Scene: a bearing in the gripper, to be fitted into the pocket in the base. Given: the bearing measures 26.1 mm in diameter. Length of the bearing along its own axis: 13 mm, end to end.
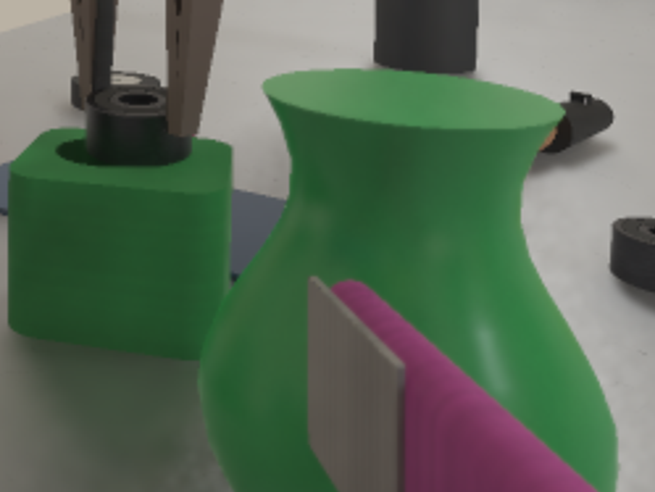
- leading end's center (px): (138, 147)
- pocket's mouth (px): (109, 151)
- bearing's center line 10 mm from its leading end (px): (138, 109)
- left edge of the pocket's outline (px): (55, 149)
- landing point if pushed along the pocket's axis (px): (138, 153)
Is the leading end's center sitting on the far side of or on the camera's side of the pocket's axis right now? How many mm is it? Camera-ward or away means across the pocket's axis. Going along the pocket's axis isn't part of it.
Can't tell exactly from this view: somewhere between 8 mm to the camera's side and 3 mm to the far side. A closer look or another angle would help.
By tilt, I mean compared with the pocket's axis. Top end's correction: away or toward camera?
away
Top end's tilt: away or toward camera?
toward
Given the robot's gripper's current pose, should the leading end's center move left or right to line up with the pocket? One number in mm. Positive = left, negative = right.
7
